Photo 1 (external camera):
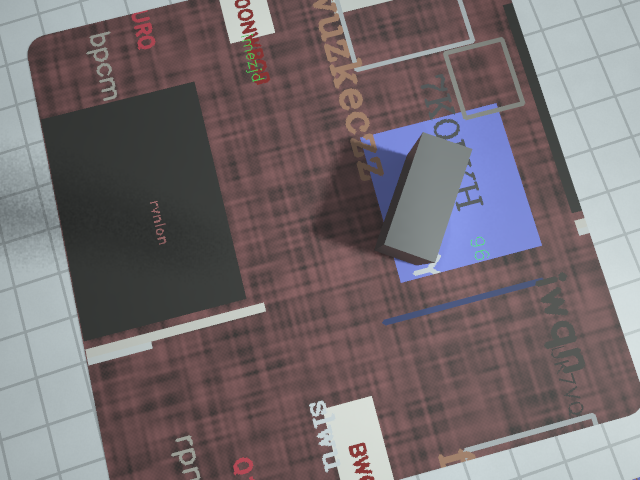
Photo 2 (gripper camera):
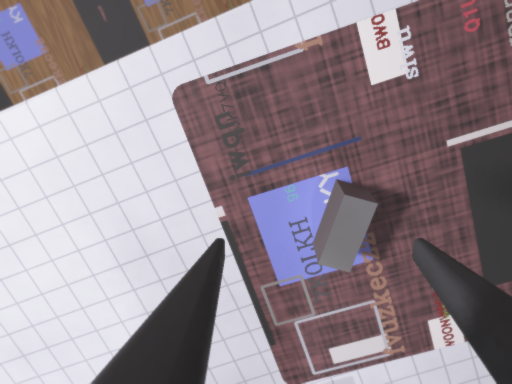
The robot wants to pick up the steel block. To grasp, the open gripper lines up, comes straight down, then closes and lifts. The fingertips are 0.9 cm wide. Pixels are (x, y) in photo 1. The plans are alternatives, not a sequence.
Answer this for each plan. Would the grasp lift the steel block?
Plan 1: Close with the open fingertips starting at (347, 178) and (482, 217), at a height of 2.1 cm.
Yes
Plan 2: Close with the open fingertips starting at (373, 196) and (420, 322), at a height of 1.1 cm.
No
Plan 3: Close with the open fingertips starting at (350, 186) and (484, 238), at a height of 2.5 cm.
Yes
